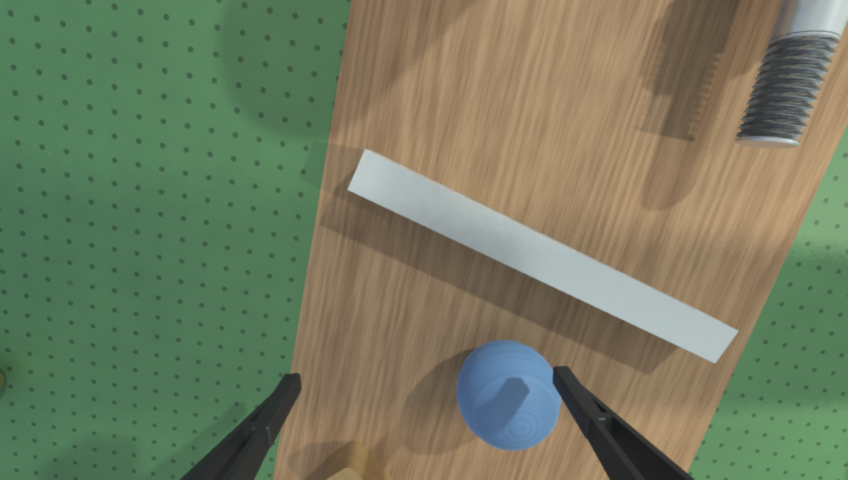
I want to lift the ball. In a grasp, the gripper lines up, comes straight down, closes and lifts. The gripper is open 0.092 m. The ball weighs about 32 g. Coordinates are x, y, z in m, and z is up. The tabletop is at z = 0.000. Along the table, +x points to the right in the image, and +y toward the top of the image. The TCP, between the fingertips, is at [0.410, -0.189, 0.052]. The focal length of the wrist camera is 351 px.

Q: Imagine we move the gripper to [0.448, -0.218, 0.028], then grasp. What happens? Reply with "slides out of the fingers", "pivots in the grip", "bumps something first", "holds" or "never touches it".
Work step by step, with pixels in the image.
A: Open fingertips: [410, 405] and [613, 399]
Their height above the table: 0.028 m
Way in: clear.
The fingers overlap it by 0.018 m from their tips.
Width at the pads: 0.044 m
Once gripped, the pads press on it about 10° from head-on.
Weight: about 32 g
Center of mass: [506, 392], 0.002 m horizontally from the middle of where it's gripped
The pads can hold that.
Answer: holds

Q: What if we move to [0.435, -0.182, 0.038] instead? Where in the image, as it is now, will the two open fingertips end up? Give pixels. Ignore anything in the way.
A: [374, 345] and [602, 338]

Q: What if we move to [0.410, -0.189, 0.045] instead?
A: [307, 370] and [545, 363]
